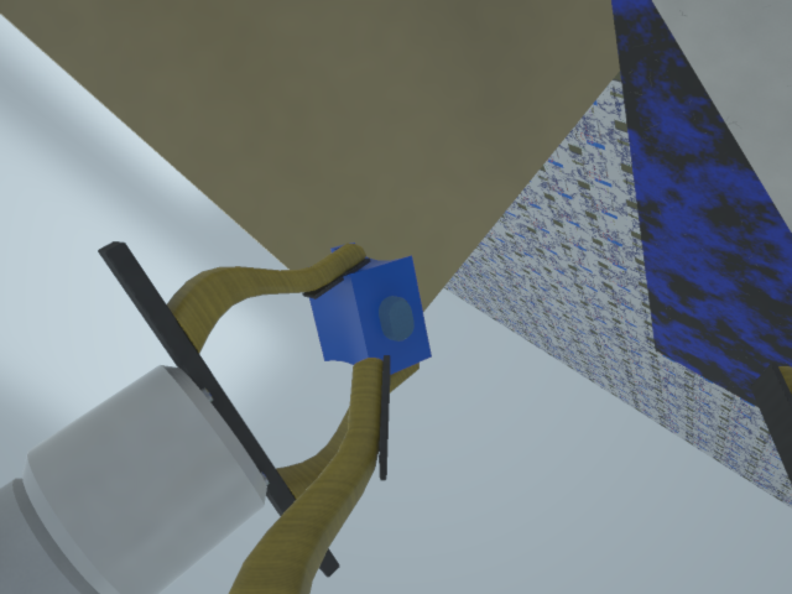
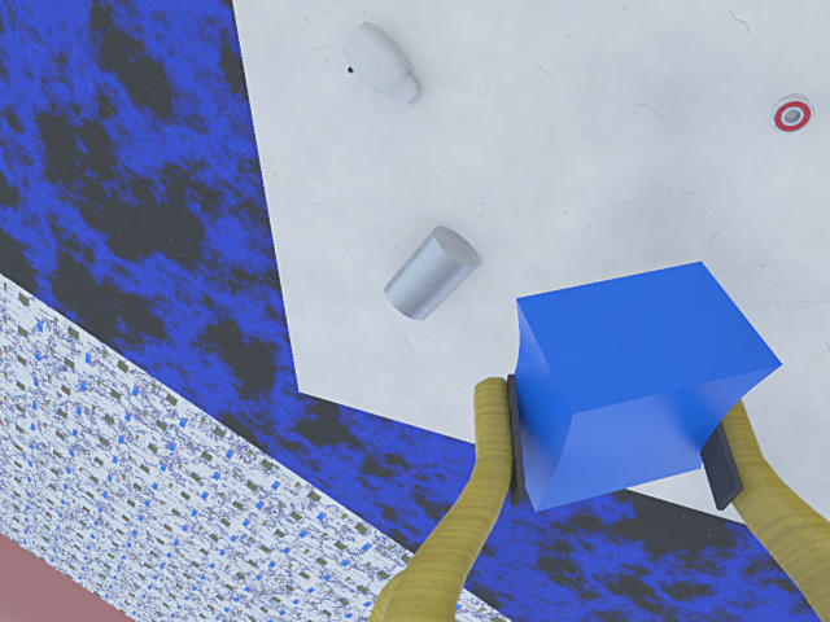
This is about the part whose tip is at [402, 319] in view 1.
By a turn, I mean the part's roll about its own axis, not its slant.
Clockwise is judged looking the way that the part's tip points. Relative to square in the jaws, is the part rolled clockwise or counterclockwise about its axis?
Counterclockwise

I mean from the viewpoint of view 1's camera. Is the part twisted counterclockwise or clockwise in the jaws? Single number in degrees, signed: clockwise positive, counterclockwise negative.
16

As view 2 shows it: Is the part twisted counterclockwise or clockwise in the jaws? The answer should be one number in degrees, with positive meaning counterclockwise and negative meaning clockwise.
16

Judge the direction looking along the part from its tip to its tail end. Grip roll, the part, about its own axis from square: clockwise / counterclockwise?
Clockwise
